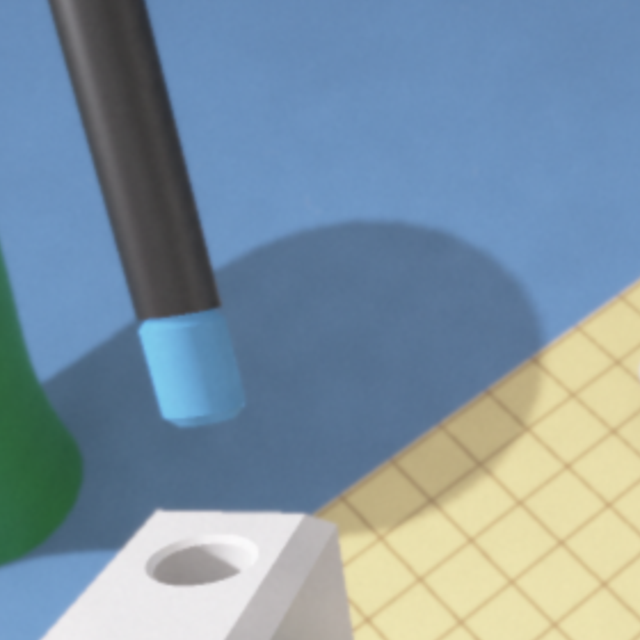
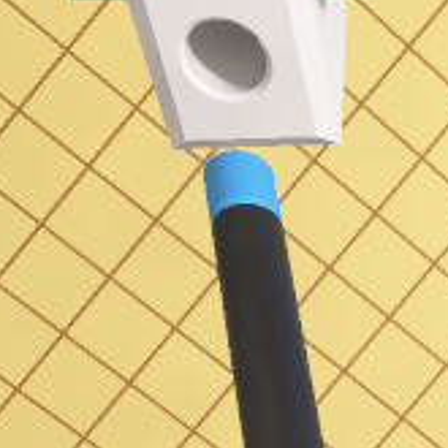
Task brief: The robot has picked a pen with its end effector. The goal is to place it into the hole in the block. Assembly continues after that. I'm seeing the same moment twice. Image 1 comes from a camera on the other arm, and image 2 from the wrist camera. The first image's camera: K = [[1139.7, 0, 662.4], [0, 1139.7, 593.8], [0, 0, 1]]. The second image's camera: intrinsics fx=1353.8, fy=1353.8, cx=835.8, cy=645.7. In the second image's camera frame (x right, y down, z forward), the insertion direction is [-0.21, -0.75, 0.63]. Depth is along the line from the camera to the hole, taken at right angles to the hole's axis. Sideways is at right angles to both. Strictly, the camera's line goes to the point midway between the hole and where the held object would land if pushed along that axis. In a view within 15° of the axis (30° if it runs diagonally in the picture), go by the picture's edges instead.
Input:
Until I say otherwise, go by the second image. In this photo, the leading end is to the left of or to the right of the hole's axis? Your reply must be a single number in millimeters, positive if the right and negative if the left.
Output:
2.8
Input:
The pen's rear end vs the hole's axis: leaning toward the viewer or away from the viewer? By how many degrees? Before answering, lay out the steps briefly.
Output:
If it were straight, the pen would be seen about 31° from end-on
It's seen about 38° from end-on
Its rear end leans 38 - 31 = 7° away from the viewer, so its leading end points toward the viewer
=> away, 7°
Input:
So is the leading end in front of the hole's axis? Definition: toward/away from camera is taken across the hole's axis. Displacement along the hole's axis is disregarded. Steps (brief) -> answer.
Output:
The second image: leading end at (238, 171), hole at (225, 60)
The first image: leading end at (207, 419), hole at (202, 559)
Let g be the gap along the axis, d the offset away from the second image's camera, and s the offset to the right in the second image
s ≈ 2.8 mm
In the second image it looks 11.0 mm out along the axis: 0.46 g + 0.89 d - 0.01 s = 11.0
In the first image it looks 12.4 mm out along the axis: 0.89 g + 0.32 d + 0.32 s = 12.4
Solving: g = 10.4 mm, d = 7.0 mm
=> no
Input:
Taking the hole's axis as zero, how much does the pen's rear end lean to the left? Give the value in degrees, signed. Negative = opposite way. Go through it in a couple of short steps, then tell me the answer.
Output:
Leading end at (238, 171)
30 mm back along its center line: (270, 367)
If it were straight, that would be at (217, 334)
The difference has a component of 58.6 px to the right
At about 11.14 px/mm, that's 58.6 / 11.14 = 5.3 mm
Its rear end leans asin(5.3 / 30) = 10° that way, so its leading end points to the left
=> -10
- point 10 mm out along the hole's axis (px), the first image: (179, 457)
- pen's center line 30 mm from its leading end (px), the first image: (113, 60)
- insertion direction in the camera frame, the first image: [-0.01, 0.86, 0.51]
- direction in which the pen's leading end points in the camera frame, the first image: [0.11, 0.92, 0.36]
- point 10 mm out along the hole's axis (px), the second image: (218, 104)
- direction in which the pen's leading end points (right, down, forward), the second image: [-0.32, -0.82, 0.47]
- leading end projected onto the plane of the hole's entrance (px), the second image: (244, 123)
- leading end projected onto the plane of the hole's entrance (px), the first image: (228, 521)
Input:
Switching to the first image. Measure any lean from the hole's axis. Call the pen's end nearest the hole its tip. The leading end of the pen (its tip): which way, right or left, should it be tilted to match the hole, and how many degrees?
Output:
Left, 3°
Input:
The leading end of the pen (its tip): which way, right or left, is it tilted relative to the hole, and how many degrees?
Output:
Right, 3°
